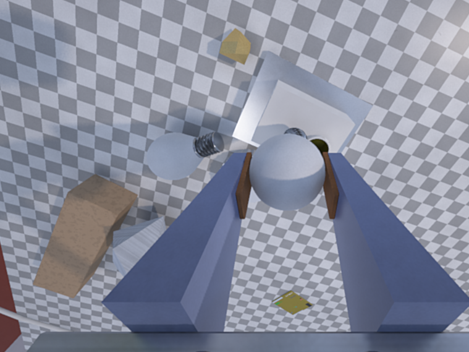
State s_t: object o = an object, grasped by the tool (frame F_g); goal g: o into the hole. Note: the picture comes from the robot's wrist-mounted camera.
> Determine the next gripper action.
Swing the object's back end 7° right, pivoting on its leading end. Move the object 13.2 mm right and 14.1 mm away from the camera. Then push it straight in.
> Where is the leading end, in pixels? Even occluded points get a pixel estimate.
[294, 138]
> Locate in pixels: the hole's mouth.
[316, 149]
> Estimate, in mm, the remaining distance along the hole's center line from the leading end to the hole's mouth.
5.0 mm
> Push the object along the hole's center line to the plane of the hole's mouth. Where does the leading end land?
[294, 135]
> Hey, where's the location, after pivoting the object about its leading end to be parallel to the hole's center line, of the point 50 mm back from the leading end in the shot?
[298, 184]
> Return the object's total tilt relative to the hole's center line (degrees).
7°
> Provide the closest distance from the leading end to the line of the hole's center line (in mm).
19.3 mm
